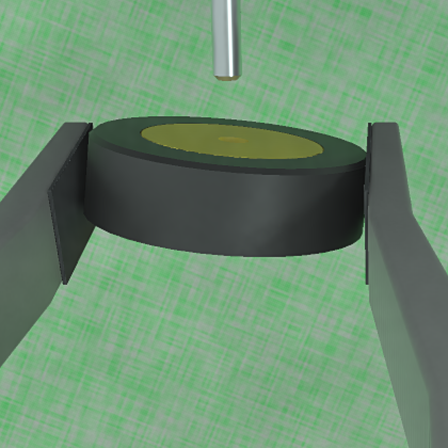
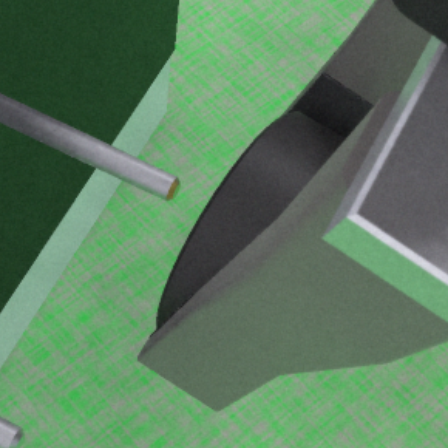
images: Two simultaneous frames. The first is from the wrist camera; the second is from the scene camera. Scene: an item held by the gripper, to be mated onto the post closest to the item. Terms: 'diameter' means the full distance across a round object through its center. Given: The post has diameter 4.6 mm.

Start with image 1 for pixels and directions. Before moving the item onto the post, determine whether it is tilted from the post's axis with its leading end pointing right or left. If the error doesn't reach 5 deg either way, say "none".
Right

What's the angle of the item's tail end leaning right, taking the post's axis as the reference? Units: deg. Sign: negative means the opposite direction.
-7

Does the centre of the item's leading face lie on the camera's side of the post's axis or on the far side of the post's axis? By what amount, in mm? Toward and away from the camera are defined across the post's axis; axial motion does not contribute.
3.5 mm to the far side

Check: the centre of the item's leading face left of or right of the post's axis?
Right

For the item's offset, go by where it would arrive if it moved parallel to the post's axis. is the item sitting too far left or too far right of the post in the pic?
too far right
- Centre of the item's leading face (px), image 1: (233, 139)
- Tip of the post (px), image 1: (227, 79)
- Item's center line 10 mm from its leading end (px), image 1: (227, 199)
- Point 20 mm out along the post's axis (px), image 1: (231, 203)
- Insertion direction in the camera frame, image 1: [0.00, -0.99, -0.17]
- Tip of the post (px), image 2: (176, 191)
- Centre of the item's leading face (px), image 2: (228, 226)
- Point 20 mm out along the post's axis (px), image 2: (283, 241)
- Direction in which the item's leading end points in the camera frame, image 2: [-0.82, -0.52, 0.23]
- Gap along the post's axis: 10.2 mm
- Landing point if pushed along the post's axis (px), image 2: (175, 201)
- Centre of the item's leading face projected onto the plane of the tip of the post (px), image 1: (231, 77)
